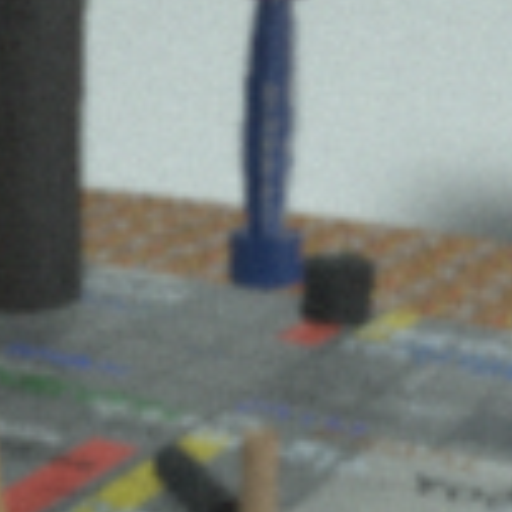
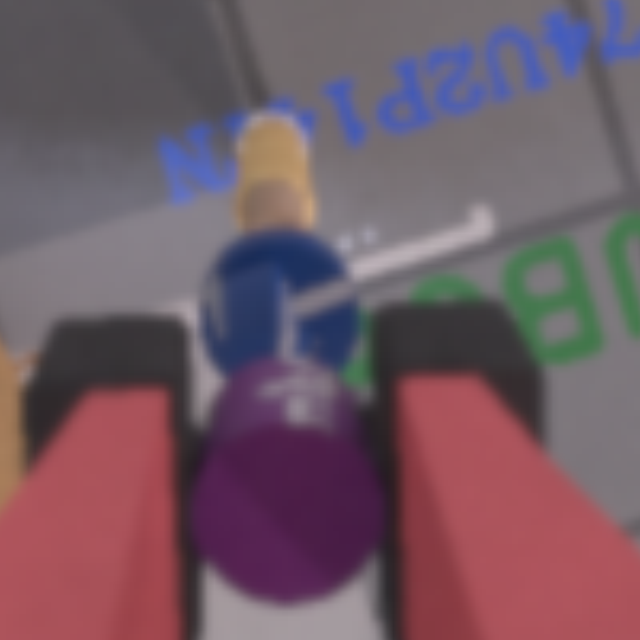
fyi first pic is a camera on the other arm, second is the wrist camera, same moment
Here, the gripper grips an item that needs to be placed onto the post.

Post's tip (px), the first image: (260, 434)
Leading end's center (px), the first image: (264, 281)
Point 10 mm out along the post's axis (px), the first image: (261, 378)
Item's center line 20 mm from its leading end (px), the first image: (268, 159)
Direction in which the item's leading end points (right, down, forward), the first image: [-0.06, 0.91, 0.41]
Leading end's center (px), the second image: (278, 303)
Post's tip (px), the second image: (276, 250)
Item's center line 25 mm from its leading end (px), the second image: (281, 368)
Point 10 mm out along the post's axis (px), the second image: (277, 268)
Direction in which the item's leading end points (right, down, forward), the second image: [0.02, -0.12, 0.99]
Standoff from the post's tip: 27 mm
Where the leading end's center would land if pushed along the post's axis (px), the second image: (276, 250)
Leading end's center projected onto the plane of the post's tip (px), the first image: (260, 434)
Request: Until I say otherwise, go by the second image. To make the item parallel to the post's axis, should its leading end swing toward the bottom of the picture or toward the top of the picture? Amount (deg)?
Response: 0°
